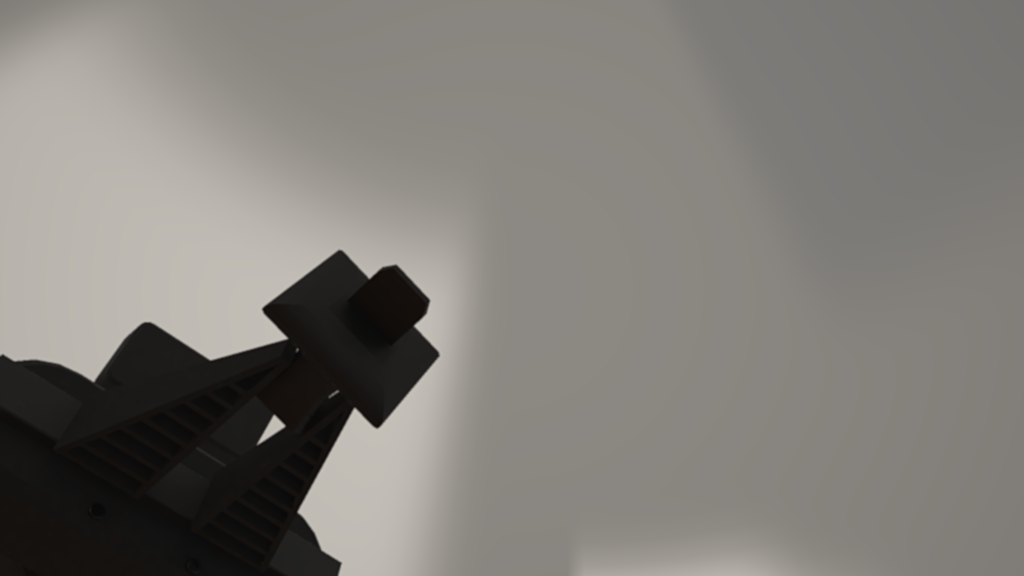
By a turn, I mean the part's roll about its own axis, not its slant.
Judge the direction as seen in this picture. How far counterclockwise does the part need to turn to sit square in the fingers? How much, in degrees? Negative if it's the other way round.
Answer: 19
